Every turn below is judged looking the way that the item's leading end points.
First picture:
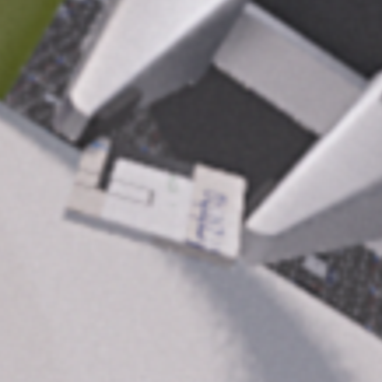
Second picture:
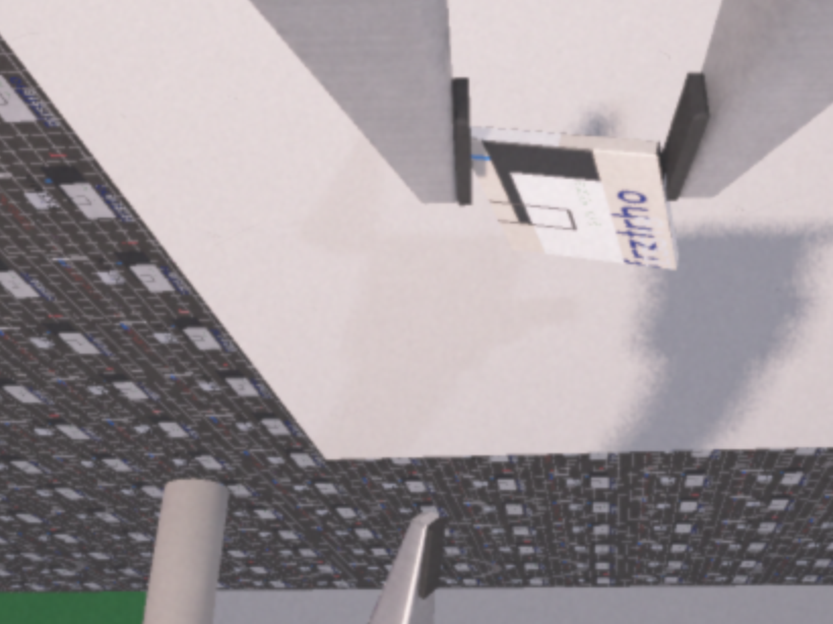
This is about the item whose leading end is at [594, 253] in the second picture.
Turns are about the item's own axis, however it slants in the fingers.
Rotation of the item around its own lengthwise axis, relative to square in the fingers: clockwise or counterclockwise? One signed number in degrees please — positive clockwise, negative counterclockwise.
15

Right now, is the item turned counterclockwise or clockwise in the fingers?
Clockwise
